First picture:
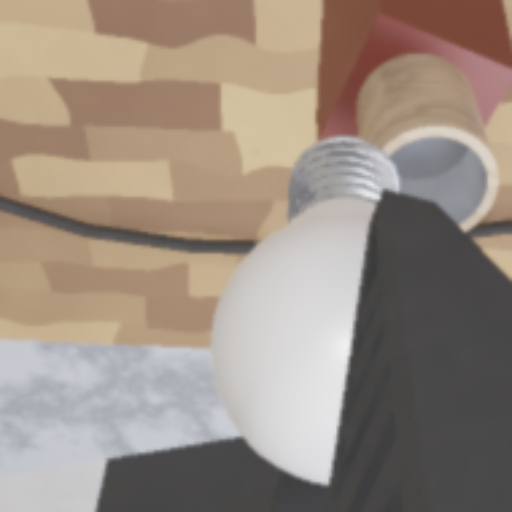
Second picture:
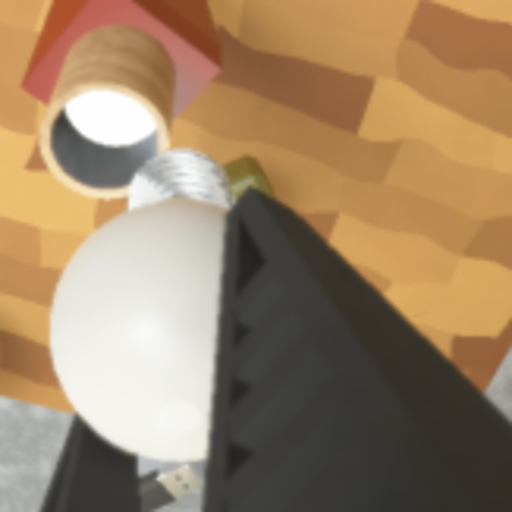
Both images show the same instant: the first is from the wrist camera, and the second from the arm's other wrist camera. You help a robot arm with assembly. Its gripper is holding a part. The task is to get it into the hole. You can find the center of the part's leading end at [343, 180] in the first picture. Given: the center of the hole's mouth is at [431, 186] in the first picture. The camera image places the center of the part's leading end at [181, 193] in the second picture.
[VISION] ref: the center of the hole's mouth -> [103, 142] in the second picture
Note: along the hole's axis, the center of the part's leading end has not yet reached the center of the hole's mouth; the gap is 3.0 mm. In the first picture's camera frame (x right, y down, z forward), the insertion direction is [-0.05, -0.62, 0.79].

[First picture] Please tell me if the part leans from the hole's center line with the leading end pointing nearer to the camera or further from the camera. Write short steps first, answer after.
If it were straight, the part would be seen about 31° from end-on
It's seen about 34° from end-on
Its back end leans 34 - 31 = 3° further from the camera, so its leading end points nearer to the camera
Answer: Nearer
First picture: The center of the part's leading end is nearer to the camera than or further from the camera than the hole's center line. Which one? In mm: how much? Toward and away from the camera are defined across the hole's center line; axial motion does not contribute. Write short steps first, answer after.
The first picture: leading end at [343, 180], hole at [431, 186]
The second picture: leading end at [181, 193], hole at [103, 142]
Let g be the gap along the axis, d the offset away from the first picture's camera, and s the offset to the right in the first picture
s ≈ -11.2 mm
In the first picture it looks -3.1 mm out along the axis: 0.53 g + 0.84 d + 0.07 s = -3.1
In the second picture it looks 4.2 mm out along the axis: 0.47 g - 0.87 d + 0.12 s = 4.2
Solving: g = 3.1 mm, d = -4.7 mm
Answer: 4.7 mm nearer
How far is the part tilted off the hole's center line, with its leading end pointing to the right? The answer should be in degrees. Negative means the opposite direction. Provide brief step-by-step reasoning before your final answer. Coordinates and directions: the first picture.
Leading end at [343, 180]
30 mm back along its center line: [347, 341]
If it were straight, that would be at [354, 332]
The difference has a component of 8.5 px to the left
At about 9.68 px/mm, that's 8.5 / 9.68 = 0.9 mm
Its back end leans asin(0.9 / 30) = 2° that way, so its leading end points to the right
Answer: +2
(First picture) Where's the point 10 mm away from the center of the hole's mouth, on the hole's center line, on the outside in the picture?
[440, 228]
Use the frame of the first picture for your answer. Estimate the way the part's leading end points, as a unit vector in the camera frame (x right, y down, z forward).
[-0.02, -0.65, 0.76]
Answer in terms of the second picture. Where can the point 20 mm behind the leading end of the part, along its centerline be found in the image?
[181, 274]
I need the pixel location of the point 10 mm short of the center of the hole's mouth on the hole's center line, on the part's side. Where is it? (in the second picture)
[95, 179]
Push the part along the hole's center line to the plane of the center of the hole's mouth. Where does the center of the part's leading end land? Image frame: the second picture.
[182, 182]
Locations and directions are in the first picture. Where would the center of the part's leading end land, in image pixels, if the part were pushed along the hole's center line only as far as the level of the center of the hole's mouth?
[342, 168]
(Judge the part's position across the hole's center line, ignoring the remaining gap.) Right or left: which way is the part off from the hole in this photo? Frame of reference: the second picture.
It's off to the right.
